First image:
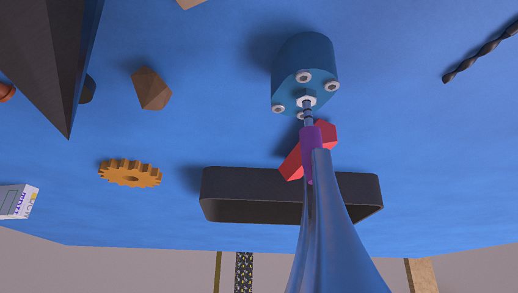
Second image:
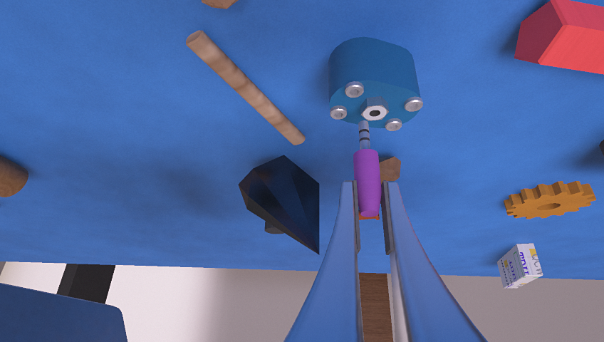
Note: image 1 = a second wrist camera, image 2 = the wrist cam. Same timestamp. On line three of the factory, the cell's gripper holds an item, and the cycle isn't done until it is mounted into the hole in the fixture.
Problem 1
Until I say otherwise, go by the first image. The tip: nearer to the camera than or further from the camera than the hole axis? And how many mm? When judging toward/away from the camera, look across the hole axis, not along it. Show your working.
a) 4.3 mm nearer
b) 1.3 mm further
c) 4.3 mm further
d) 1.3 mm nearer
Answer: The first image: tip at (306, 102), hole at (306, 102)
The second image: tip at (363, 122), hole at (374, 113)
Let g be the gap along the axis, d the offset away from the first image's camera, and s the offset to the right in the first image
s ≈ 0.0 mm
In the first image it looks 0.1 mm out along the axis: 0.81 g + 0.59 d = 0.1
In the second image it looks -4.3 mm across the axis (right is positive): 1.0 d - 0.01 s = -4.3
Solving: g = 3.3 mm, d = -4.3 mm
Final answer: a
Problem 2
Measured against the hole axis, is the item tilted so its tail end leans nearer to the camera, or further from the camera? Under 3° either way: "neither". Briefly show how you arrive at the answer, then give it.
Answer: If it were straight, the item would be seen about 54° from end-on
It's seen about 54° from end-on
Its tail end leans 54 - 54 = 0°
Final answer: neither
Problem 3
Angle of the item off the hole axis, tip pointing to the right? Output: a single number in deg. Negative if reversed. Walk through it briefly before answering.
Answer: Tip at (306, 102)
20 mm back along its center line: (311, 144)
If it were straight, that would be at (309, 145)
The difference has a component of 1.9 px to the right
At about 2.67 px/mm, that's 1.9 / 2.67 = 0.7 mm
Its tail end leans asin(0.7 / 20) = 2° that way, so its tip points to the left
Final answer: -2
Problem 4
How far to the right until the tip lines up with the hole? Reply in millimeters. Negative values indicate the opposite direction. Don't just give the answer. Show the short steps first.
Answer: Tip at (306, 102), hole at (306, 102)
Gap along the axis ≈ 3.3 mm
Pushed straight in, it lands at (305, 95)
Its miss has a component of 0.0 px to the left
Scale that way ≈ 2.39 px/mm
Offset = 0.0 / 2.39 = 0.0 mm
Final answer: 0.0
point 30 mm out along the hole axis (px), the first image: (310, 165)
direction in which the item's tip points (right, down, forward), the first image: [-0.01, -0.88, 0.47]
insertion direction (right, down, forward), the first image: [0.02, -0.89, 0.46]
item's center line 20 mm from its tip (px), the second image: (366, 171)
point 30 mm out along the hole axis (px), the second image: (382, 189)
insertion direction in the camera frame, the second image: [0.02, -0.89, 0.46]
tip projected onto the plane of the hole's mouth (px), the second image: (362, 114)
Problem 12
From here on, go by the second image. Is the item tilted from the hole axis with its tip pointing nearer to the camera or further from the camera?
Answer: further
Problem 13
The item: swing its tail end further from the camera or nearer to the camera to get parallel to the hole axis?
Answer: further
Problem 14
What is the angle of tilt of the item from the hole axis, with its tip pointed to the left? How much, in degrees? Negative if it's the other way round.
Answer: 0
